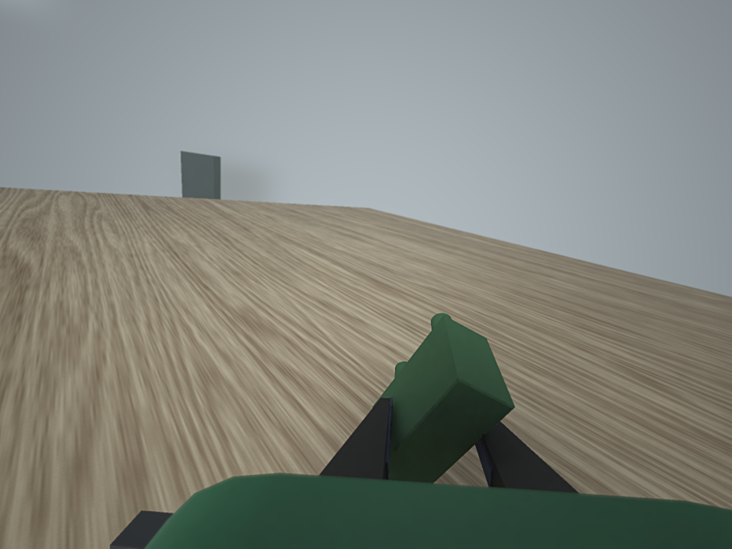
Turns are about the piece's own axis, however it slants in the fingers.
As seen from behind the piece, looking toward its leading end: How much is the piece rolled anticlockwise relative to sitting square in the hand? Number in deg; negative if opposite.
-32

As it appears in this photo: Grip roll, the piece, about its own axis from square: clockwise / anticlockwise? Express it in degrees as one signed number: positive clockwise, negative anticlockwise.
+32

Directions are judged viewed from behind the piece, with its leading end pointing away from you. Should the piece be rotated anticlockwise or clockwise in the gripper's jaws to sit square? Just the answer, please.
Anticlockwise

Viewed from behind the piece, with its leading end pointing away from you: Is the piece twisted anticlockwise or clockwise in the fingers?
Clockwise
